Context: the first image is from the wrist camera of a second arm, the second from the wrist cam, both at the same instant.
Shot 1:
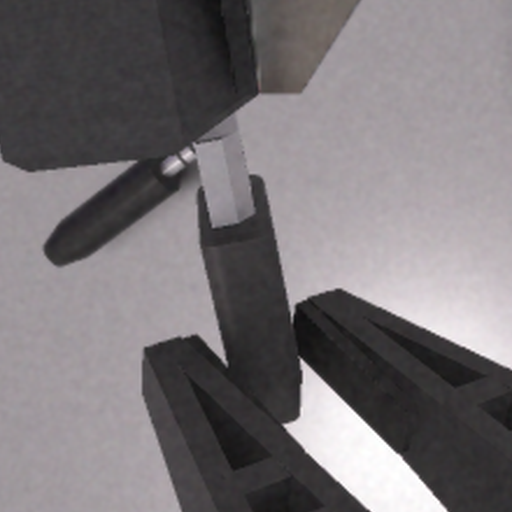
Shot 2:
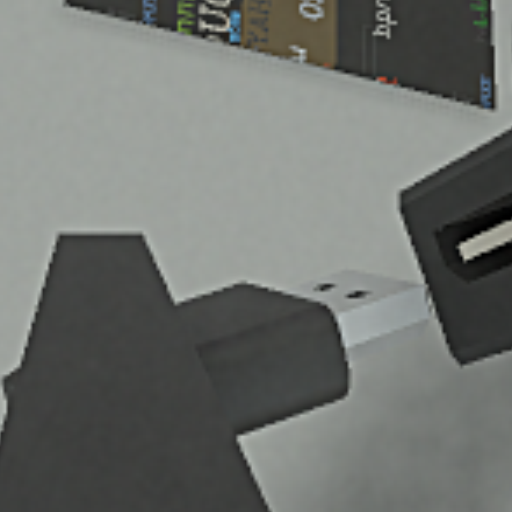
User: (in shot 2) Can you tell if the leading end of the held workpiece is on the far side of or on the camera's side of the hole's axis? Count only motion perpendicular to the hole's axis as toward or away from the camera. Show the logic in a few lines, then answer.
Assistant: Shot 2: leading end at (391, 301), hole at (489, 239)
Shot 1: leading end at (214, 119), hole at (154, 125)
Let g be the gap along the axis, d the offset away from shot 2's camera, and s the offset downward in shot 2
s ≈ 2.1 mm
In shot 2 it looks 9.3 mm out along the axis: 0.82 g + 0.57 d - 0.01 s = 9.3
In shot 1 it looks 0.5 mm out along the axis: 0.99 g - 0.13 d + 0.04 s = 0.5
Solving: g = 2.2 mm, d = 13.2 mm
Answer: far side
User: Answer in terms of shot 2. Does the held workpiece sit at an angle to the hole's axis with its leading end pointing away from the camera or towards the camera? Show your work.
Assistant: Leading end at (391, 301)
10 mm back along its center line: (284, 338)
If it were straight, that would be at (289, 337)
The difference has a component of 5.7 px away from the camera
At about 5.42 px/mm, that's 5.7 / 5.42 = 1.1 mm
Its rear end leans asin(1.1 / 10) = 6° that way, so its leading end points towards the camera
Answer: towards
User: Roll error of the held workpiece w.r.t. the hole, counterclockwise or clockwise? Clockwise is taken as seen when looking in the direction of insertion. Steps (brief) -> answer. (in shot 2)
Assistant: Across its leading end, its midline runs from (385, 275) to (397, 327)
Matched to the hole, that would run from (382, 275) to (400, 327)
So it's rolled about 16° clockwise
Answer: clockwise
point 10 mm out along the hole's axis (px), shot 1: (176, 232)
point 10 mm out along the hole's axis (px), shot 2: (382, 276)
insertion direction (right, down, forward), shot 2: [0.92, -0.23, 0.33]
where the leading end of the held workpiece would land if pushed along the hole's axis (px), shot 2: (412, 293)
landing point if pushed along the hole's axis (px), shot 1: (210, 97)
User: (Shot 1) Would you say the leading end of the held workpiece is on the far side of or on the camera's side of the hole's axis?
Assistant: far side
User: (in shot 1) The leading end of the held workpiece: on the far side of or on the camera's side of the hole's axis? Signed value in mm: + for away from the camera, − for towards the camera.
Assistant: 12.2
